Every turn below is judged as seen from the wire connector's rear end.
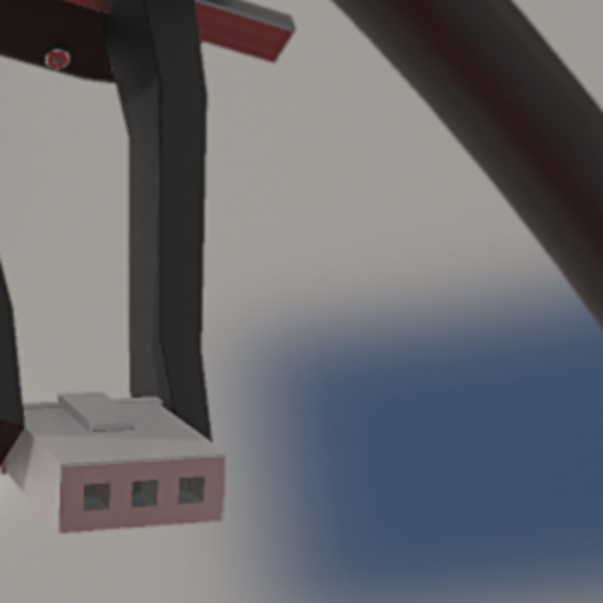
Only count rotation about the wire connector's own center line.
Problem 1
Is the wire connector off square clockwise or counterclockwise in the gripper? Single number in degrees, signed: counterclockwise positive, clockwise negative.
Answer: -14

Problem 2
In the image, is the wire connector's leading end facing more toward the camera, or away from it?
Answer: toward
